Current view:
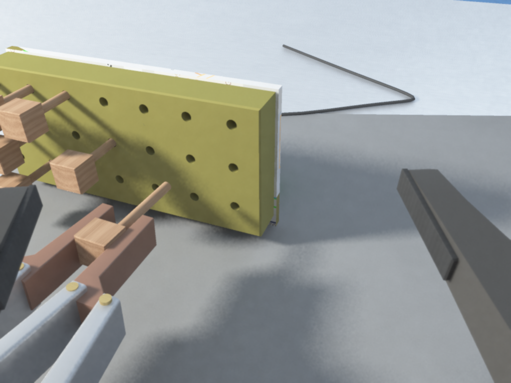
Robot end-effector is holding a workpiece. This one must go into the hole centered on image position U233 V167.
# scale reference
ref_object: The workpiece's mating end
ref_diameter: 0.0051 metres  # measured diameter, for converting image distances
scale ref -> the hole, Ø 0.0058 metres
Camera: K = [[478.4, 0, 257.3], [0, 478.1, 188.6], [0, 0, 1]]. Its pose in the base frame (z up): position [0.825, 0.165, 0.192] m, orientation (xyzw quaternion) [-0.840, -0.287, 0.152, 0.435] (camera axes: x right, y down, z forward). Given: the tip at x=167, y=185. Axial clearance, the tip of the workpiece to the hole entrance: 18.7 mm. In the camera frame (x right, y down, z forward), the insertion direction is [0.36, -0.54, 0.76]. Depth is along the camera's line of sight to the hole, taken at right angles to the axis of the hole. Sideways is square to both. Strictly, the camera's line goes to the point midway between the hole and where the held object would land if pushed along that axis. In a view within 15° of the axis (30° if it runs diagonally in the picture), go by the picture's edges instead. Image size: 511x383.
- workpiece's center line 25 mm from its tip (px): x=140, y=210
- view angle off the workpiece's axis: 45°
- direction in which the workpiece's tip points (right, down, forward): [0.38, -0.49, 0.78]
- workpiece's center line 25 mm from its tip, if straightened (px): x=141, y=212
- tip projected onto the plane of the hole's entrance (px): x=183, y=168

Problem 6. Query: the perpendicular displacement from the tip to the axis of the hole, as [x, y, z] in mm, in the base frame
[29.7, 8.9, 7.4]

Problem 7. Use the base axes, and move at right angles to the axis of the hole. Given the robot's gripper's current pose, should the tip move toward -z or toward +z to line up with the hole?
+z

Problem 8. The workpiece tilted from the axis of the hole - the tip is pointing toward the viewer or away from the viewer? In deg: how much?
away, 2°

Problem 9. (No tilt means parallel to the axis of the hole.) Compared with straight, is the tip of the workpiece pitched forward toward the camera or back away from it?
The tip is pitched back away from the camera.

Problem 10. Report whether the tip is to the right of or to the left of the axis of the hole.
left

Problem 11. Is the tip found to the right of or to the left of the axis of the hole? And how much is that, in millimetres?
left, 20.3 mm

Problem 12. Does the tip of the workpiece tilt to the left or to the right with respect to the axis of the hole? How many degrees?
right, 3°

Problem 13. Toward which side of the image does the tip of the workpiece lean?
Right

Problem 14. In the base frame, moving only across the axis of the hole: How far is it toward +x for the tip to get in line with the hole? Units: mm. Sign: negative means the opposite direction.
+29.7

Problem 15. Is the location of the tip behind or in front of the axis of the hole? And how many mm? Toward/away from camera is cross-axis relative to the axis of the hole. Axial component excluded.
behind, 24.6 mm

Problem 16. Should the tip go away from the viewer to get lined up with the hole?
no

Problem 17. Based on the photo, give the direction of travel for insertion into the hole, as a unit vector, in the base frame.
[-0.29, 0.96, 0.00]
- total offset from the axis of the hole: 31.9 mm
